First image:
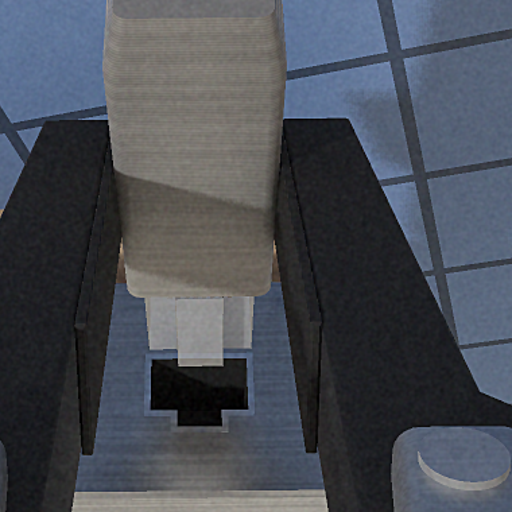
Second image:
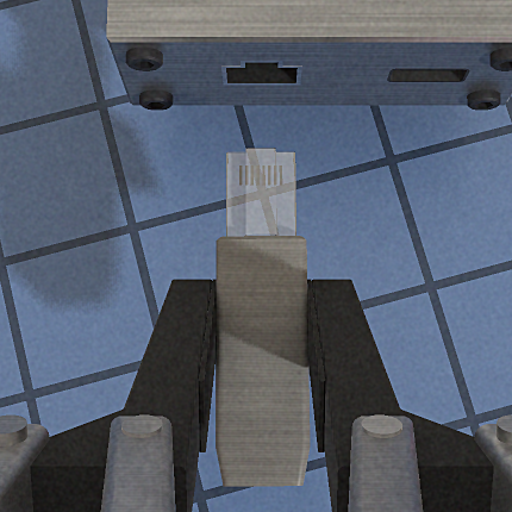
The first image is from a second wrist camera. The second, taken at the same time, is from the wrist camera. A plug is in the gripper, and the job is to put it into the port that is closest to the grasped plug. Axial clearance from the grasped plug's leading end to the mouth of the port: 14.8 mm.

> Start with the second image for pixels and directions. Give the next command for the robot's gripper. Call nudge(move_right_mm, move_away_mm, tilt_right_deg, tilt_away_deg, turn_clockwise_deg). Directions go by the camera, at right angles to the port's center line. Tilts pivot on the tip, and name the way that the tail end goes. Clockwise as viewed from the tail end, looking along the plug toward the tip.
nudge(0.2, 0.0, 0, 0, 0)
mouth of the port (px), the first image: (199, 384)
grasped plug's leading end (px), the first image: (200, 324)
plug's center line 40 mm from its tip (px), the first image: (195, 96)
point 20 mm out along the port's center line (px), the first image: (198, 301)
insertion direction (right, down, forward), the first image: [0.00, 0.61, 0.79]
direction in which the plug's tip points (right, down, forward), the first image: [0.01, 0.61, 0.80]
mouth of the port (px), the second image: (261, 75)
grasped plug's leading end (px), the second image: (260, 157)
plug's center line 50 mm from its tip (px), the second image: (262, 456)
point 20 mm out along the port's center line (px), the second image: (261, 186)
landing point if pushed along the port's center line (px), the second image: (260, 75)
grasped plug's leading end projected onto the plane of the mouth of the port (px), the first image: (200, 383)
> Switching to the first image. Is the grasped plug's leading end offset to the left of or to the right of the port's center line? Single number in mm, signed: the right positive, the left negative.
0.2
